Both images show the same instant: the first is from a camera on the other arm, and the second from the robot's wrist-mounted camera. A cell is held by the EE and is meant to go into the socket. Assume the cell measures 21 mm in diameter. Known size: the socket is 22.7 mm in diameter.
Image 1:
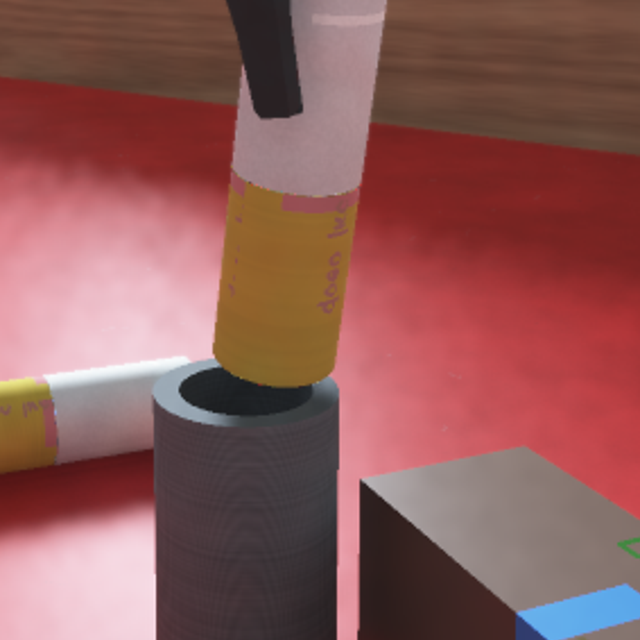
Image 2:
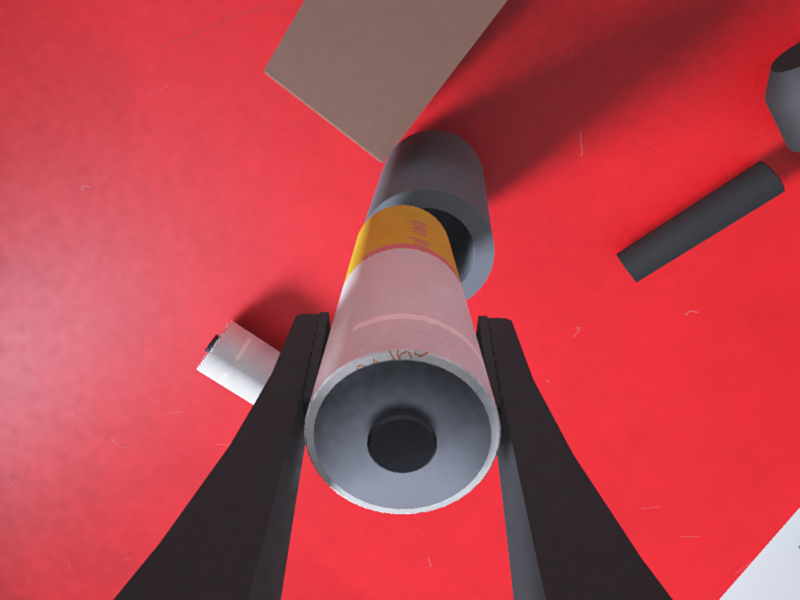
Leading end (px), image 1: (273, 356)
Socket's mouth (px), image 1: (245, 388)
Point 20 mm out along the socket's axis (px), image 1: (245, 273)
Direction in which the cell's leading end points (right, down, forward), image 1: [-0.09, 0.95, 0.30]
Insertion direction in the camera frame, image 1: [0.01, 0.99, 0.16]
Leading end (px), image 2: (402, 251)
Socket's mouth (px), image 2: (425, 254)
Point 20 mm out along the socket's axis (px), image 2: (421, 297)
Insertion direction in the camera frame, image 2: [0.09, -0.52, 0.85]
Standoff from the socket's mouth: 4 mm
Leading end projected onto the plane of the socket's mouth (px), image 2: (403, 243)
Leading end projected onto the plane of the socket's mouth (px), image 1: (273, 382)
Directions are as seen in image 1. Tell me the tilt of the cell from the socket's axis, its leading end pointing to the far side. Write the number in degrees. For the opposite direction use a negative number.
+8
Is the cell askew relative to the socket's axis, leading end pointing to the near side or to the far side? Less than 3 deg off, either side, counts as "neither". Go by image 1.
Far side
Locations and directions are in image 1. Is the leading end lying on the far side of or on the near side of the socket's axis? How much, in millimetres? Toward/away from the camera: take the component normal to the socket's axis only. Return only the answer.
Far side, 3 mm
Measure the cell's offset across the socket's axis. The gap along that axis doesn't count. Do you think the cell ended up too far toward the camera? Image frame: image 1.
No
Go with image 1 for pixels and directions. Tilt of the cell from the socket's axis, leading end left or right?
Left
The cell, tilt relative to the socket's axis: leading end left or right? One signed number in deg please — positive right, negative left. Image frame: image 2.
-3
